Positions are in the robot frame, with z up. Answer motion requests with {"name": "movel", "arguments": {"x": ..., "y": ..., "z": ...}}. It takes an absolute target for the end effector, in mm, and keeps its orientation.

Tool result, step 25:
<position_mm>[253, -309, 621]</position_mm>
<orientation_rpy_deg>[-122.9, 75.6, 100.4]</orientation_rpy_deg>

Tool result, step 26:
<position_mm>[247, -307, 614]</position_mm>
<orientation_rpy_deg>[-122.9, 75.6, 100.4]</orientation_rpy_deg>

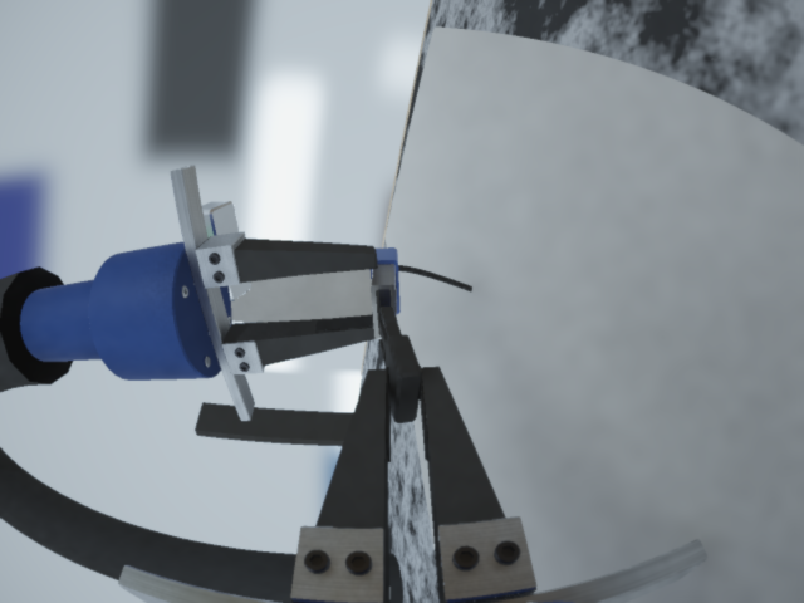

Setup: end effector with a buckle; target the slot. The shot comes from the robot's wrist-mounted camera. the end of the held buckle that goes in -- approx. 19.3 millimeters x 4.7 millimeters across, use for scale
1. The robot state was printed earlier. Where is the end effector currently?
[247, -307, 614]
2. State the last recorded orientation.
[-122.9, 75.6, 100.4]
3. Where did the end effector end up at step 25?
[253, -309, 621]
